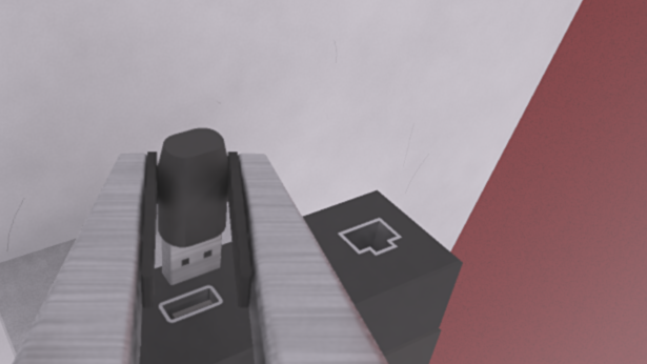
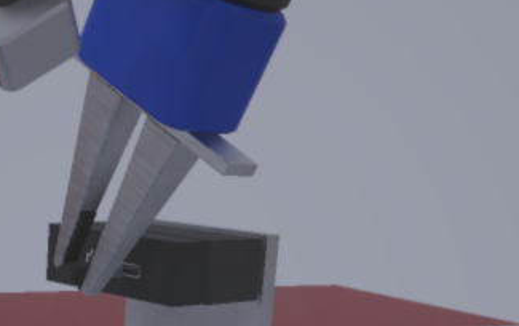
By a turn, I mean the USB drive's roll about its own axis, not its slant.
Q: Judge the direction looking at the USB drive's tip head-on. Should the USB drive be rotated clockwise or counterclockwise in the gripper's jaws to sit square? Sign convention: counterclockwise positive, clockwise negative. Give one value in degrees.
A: 26.7
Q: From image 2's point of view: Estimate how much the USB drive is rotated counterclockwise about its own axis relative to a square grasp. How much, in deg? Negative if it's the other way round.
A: 26.7
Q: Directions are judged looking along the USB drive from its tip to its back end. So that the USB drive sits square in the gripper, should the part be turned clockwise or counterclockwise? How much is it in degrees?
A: Counterclockwise, 26.7°
